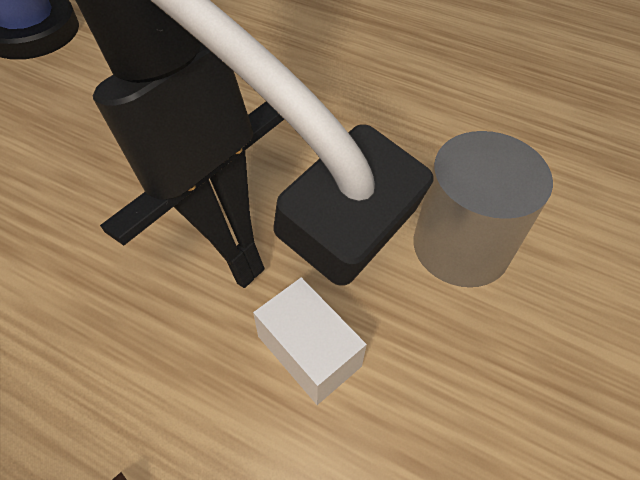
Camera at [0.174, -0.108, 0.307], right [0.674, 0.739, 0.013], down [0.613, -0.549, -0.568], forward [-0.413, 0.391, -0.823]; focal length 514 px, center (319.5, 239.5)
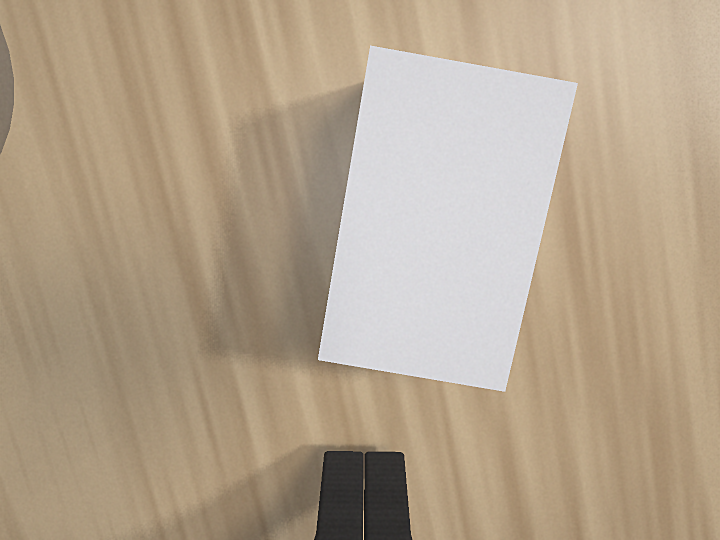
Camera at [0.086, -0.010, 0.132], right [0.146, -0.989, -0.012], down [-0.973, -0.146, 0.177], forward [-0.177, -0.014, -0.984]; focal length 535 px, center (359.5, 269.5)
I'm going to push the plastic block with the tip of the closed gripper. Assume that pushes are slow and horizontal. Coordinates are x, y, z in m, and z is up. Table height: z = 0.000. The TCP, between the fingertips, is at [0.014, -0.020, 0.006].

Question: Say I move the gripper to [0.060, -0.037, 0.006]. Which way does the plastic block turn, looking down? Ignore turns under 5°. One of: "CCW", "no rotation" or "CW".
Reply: CCW

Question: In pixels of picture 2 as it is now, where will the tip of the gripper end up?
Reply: [459, 298]

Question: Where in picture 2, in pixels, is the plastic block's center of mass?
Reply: [430, 220]

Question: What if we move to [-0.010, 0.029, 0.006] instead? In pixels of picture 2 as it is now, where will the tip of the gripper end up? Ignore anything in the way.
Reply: [164, 518]
